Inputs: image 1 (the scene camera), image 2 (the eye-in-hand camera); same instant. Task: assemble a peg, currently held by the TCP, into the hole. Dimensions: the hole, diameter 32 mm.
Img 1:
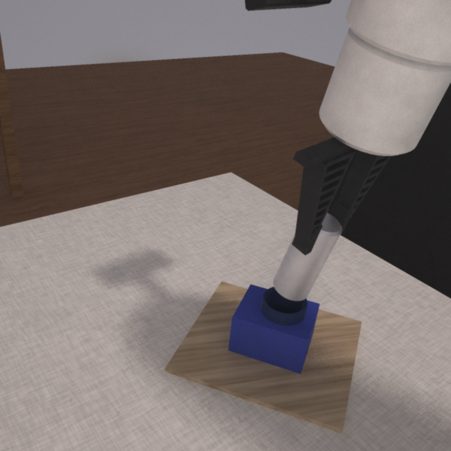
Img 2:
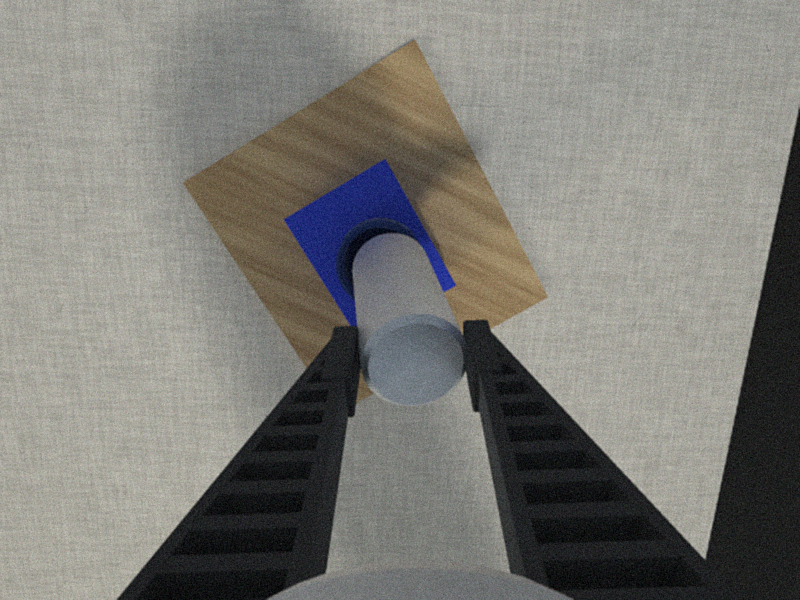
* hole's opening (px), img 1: (285,299)
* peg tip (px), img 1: (289,288)
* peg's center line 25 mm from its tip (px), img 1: (300,267)
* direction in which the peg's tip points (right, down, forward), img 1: [-0.27, 0.78, 0.57]
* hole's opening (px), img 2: (380,265)
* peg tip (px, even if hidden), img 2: (390,268)
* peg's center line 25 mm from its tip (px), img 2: (397,293)
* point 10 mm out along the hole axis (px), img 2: (380,269)
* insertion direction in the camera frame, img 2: [-0.04, -0.24, 0.97]
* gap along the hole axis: 10 mm
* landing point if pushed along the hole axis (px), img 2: (390,264)
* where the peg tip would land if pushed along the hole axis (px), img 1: (288,297)
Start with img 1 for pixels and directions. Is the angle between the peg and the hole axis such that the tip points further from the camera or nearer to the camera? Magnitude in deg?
4 degrees further
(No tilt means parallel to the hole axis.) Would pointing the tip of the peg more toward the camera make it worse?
No
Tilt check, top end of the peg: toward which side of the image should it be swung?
Left
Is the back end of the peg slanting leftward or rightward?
It slants rightward.
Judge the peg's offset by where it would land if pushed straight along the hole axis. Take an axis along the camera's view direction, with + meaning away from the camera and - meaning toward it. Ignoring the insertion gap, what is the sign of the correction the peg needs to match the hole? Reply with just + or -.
-
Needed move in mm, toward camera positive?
4 mm
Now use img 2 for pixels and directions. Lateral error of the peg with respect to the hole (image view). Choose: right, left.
Right
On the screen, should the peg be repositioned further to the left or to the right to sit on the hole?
It should be repositioned further to the left.
